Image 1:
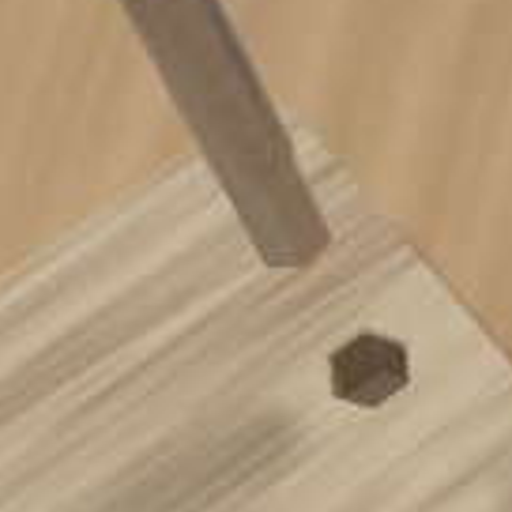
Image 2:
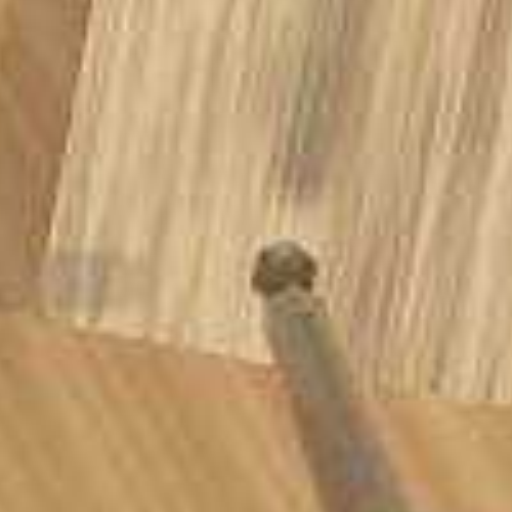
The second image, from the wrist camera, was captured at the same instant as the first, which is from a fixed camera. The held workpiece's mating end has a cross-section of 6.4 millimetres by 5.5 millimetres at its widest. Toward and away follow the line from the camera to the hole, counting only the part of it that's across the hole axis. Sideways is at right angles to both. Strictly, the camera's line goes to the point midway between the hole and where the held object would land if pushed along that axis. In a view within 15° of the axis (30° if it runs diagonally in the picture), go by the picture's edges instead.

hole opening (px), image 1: (368, 368)
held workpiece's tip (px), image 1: (296, 241)
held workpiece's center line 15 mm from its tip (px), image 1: (232, 119)
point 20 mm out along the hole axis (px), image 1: (320, 254)
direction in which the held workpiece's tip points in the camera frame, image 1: [0.13, 0.53, 0.84]
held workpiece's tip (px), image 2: (293, 314)
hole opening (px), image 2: (282, 274)
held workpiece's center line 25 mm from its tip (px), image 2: (320, 389)
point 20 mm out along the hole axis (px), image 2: (259, 318)
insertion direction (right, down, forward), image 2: [0.02, -0.01, 1.00]
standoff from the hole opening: 18.6 mm
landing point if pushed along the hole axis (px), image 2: (311, 274)
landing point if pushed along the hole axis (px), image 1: (341, 348)
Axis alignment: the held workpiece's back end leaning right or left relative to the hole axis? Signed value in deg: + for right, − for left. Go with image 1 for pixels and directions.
-3.1
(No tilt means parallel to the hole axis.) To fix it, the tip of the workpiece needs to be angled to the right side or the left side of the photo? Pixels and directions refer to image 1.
It needs to be angled to the left side.
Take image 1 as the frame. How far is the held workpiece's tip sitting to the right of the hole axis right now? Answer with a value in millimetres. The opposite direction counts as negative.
-1.4
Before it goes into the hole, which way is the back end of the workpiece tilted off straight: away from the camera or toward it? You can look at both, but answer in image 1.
The back end is tilted 11.3° away from the camera.
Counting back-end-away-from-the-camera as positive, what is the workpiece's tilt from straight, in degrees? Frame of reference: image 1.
11.3 degrees
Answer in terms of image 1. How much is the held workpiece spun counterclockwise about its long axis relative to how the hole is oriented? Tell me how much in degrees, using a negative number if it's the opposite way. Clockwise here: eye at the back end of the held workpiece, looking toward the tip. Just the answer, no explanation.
11.2
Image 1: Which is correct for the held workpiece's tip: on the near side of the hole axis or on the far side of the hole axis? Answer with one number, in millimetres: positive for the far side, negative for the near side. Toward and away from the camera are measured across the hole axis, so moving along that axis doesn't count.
2.7
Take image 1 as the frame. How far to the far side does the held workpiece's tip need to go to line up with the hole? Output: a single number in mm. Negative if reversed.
-2.7
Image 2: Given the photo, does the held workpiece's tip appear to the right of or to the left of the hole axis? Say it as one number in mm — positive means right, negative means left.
3.0
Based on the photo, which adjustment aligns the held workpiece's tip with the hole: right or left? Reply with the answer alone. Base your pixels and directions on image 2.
left
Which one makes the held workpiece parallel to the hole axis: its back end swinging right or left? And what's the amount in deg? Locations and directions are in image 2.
left, 11.5°
